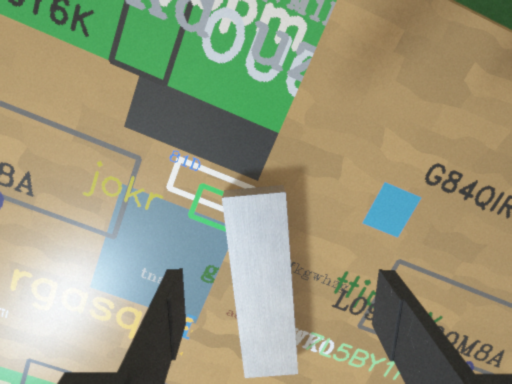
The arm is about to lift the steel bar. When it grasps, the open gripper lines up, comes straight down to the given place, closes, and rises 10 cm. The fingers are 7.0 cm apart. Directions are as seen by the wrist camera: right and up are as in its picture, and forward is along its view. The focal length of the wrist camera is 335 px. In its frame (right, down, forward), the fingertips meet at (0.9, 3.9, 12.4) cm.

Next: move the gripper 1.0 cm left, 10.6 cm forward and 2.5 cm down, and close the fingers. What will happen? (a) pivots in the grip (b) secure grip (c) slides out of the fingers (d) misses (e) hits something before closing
b

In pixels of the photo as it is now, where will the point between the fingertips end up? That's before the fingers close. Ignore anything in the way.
(254, 285)

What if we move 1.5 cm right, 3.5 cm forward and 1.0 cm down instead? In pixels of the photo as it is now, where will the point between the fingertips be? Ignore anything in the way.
(306, 294)

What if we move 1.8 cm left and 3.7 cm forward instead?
(236, 272)

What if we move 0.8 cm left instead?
(257, 296)

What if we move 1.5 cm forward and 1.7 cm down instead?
(277, 326)

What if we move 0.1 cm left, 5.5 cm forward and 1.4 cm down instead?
(271, 289)

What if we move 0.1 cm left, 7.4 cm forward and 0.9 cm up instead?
(269, 242)

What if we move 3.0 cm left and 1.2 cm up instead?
(197, 263)

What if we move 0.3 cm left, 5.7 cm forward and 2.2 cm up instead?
(266, 222)
